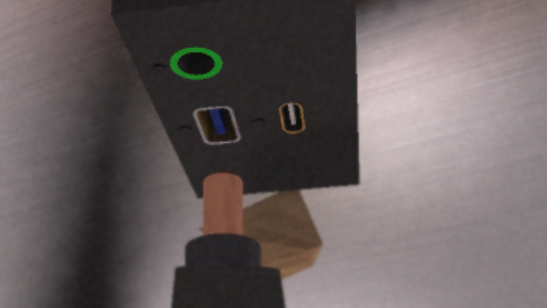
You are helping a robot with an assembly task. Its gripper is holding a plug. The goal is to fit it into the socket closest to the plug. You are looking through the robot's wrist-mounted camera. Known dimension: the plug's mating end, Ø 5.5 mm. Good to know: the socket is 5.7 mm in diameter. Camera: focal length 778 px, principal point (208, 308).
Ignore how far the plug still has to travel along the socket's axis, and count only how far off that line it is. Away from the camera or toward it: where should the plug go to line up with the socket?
Away from it

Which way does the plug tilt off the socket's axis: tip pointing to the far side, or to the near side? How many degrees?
0 degrees
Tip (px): (222, 176)
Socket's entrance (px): (196, 63)
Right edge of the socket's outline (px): (214, 63)
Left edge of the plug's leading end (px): (209, 176)
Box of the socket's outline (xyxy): [177, 51, 214, 74]
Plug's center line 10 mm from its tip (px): (222, 241)
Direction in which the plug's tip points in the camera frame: [0.01, -0.95, 0.31]
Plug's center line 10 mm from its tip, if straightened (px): (222, 241)
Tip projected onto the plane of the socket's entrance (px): (222, 55)
